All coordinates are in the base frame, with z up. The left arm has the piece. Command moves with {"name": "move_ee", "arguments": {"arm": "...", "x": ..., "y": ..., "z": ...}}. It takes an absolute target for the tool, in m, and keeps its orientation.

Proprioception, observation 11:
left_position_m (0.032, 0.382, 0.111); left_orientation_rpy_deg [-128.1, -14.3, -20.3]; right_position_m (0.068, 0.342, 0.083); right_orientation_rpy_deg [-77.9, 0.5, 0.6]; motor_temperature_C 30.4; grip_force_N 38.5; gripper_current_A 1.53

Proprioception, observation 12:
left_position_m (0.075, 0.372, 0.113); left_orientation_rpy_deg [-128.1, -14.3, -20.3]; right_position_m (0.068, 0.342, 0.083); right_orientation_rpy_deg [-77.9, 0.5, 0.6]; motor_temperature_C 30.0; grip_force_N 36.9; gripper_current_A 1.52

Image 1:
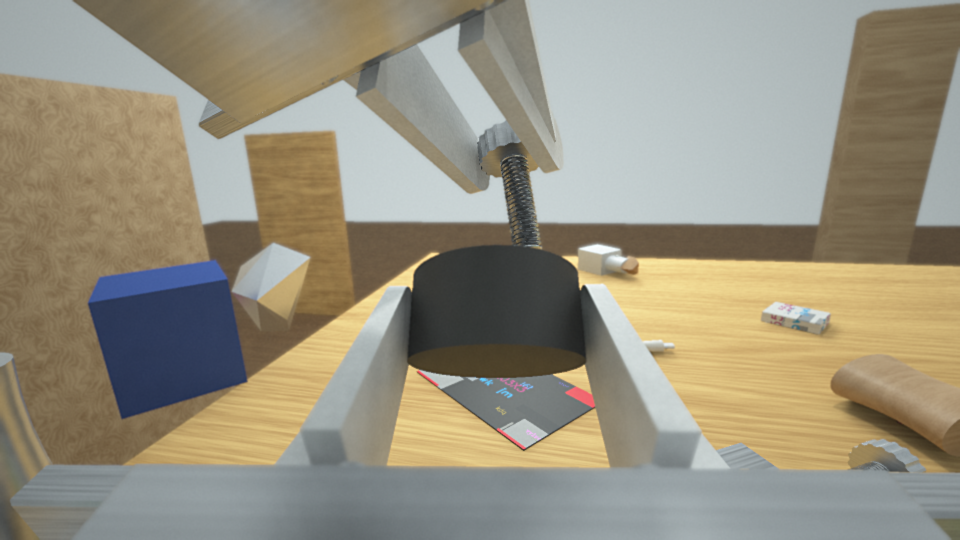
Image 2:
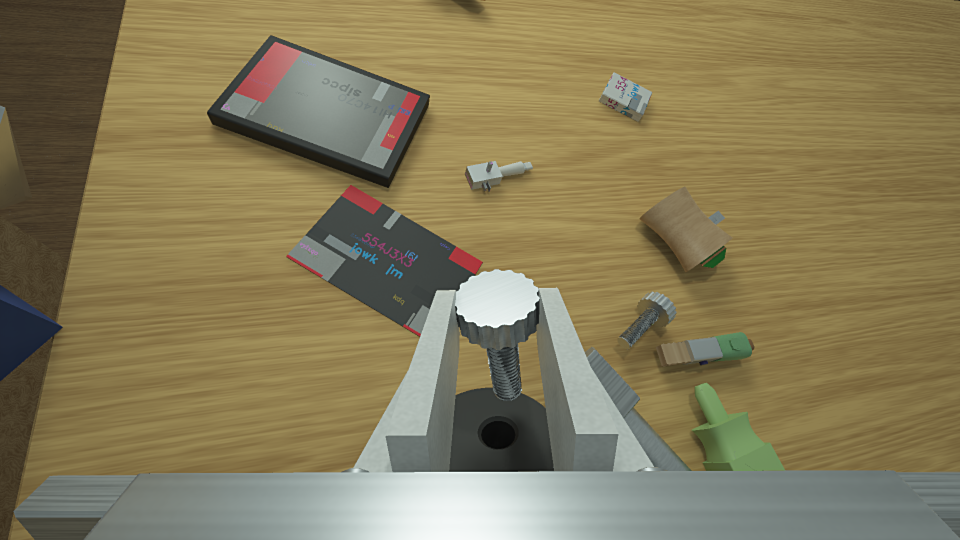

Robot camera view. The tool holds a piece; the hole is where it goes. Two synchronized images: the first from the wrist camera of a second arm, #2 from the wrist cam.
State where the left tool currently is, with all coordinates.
(0.075, 0.372, 0.113)

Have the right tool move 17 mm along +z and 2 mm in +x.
{"name": "move_ee", "arguments": {"arm": "right", "x": 0.070, "y": 0.342, "z": 0.100}}
